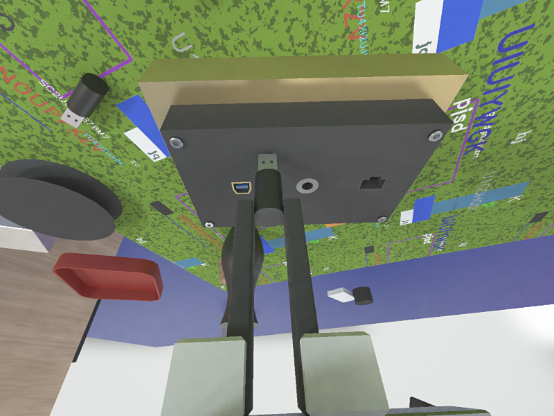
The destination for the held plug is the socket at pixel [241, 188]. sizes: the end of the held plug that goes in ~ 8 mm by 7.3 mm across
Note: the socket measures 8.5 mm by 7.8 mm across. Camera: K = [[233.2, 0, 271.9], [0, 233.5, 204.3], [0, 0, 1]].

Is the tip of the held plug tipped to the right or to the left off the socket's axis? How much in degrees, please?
0°
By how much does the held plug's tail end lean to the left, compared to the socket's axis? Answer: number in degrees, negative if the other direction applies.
0
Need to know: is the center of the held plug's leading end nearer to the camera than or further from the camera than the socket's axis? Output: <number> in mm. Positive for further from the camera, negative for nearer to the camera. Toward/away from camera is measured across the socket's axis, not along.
-23.6
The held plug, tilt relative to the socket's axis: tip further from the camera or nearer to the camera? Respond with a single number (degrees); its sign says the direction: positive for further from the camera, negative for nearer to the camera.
0
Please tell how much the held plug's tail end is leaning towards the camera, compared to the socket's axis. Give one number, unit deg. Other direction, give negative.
0
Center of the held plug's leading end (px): (267, 159)
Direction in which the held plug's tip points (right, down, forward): [-0.03, -0.79, 0.62]
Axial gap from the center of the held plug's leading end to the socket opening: 3.3 mm
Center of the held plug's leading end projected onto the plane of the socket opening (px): (267, 155)
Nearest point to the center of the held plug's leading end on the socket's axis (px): (241, 192)
